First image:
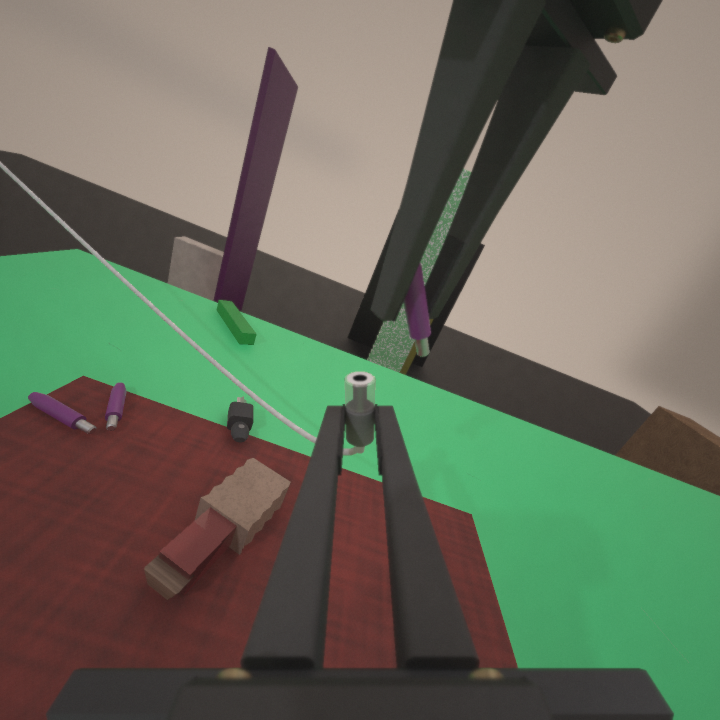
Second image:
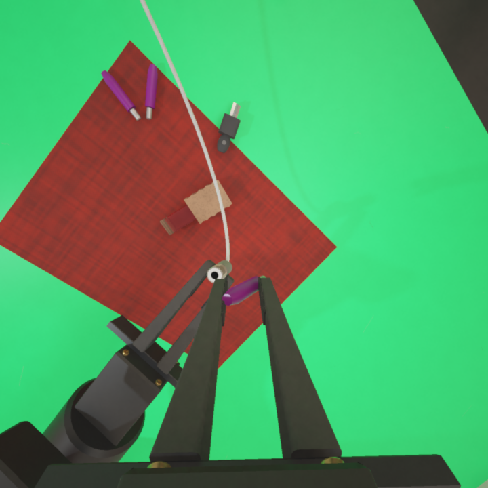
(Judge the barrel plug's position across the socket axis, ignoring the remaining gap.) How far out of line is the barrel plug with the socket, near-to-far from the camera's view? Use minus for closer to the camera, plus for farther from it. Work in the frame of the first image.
+23.7 mm
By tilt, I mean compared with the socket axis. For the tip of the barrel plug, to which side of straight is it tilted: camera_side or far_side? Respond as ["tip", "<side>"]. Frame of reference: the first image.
["tip", "far_side"]
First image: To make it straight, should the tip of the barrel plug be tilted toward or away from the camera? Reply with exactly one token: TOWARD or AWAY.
TOWARD
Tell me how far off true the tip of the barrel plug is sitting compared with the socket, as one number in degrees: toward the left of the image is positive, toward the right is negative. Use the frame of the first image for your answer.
-13°
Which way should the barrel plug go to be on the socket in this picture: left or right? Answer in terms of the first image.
left
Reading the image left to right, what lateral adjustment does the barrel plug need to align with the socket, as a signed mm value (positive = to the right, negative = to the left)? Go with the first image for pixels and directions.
-25.8 mm
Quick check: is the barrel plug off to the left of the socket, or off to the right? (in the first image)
It's off to the right.
